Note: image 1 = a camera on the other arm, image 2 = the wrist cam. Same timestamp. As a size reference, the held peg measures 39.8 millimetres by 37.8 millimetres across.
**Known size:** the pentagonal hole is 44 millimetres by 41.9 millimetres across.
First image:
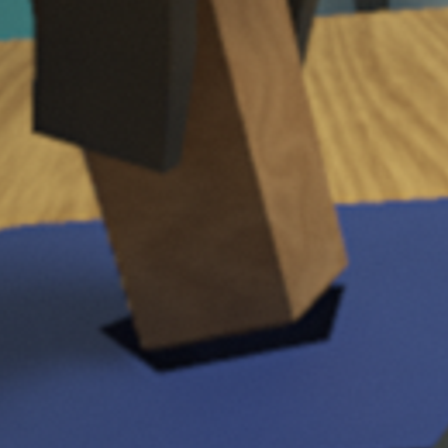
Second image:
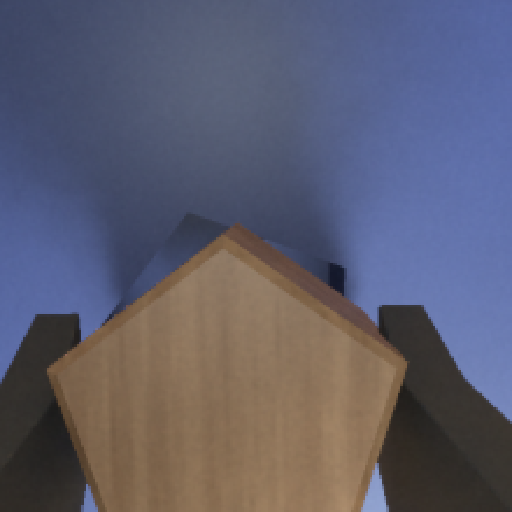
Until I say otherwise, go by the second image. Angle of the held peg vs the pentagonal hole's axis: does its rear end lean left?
Yes

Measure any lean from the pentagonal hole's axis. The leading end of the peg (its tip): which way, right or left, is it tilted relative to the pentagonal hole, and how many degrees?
Right, 2°

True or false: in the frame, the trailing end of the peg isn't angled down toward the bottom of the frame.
True

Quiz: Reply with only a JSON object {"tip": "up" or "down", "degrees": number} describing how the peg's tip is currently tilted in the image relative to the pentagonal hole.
{"tip": "down", "degrees": 6}

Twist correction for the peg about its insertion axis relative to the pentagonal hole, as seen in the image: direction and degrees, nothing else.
counterclockwise 15°

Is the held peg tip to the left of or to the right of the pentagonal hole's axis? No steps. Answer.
Right

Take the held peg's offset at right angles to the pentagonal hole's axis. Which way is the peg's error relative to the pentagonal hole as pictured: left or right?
Right

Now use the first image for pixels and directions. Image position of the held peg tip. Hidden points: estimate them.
(235, 303)

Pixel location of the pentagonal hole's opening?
(231, 318)

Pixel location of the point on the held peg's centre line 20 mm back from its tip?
(206, 197)

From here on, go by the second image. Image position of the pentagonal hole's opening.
(228, 345)

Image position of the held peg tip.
(240, 350)

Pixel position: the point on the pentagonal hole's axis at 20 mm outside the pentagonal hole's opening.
(228, 378)

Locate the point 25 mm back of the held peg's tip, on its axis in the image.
(236, 375)

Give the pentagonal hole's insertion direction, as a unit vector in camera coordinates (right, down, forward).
[-0.01, -0.19, 0.98]

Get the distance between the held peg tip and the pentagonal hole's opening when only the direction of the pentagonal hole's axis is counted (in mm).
2

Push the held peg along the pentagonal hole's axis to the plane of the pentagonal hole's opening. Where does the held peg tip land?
(240, 347)

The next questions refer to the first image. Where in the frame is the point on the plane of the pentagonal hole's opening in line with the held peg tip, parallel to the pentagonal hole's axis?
(237, 314)
